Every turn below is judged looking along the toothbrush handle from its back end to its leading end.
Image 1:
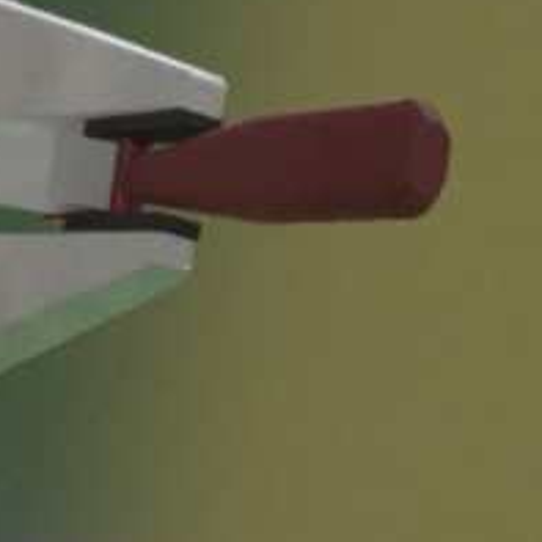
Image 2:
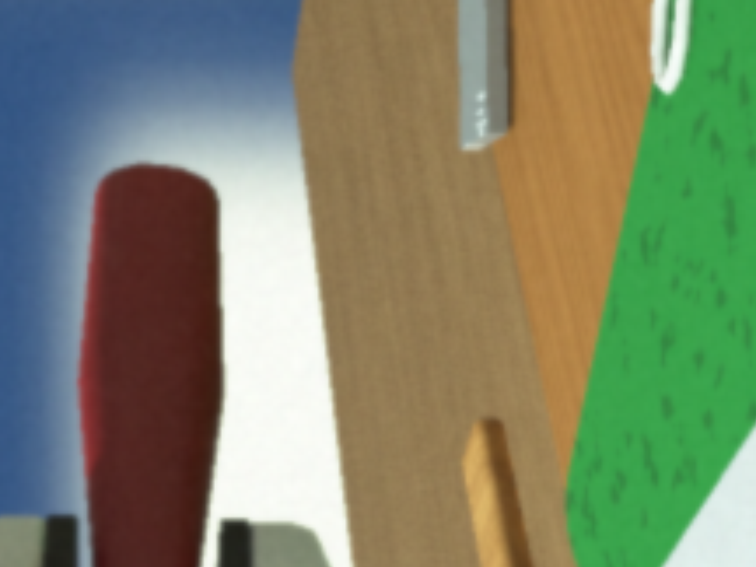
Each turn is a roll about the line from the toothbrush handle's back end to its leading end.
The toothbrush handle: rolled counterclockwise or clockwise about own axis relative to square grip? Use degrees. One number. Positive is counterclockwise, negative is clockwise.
-4

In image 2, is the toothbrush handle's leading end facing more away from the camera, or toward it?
away
